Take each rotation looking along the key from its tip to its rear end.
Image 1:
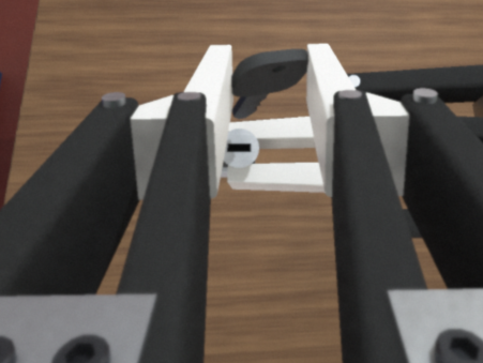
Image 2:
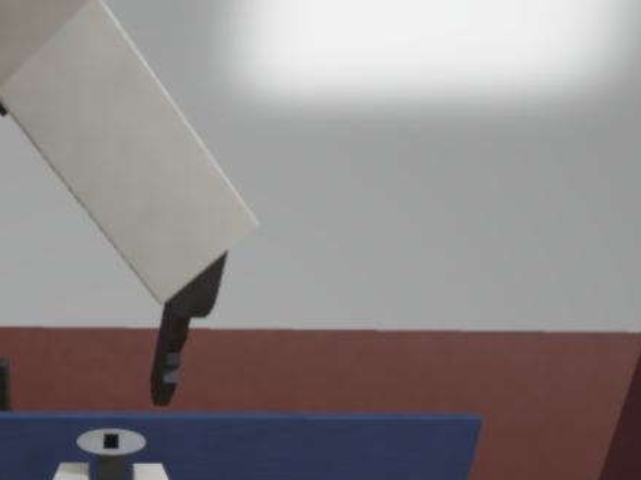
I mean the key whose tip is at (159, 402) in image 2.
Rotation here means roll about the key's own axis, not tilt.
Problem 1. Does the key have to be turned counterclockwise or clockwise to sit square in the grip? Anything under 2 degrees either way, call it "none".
Counterclockwise
